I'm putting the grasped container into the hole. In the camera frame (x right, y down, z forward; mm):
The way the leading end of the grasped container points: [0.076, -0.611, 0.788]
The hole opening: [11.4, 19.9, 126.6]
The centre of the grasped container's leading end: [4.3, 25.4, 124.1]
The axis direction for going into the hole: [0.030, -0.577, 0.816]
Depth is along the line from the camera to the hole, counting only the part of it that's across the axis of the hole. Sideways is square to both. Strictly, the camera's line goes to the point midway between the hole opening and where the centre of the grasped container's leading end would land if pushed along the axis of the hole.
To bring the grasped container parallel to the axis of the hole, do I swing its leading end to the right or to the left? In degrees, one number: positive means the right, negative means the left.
-3
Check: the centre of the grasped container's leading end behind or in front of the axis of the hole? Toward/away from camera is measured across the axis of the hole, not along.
Behind
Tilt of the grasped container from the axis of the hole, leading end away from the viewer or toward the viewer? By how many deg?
Toward, 2°
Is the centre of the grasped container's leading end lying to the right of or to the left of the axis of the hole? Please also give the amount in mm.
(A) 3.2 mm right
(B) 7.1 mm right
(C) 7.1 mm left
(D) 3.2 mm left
C
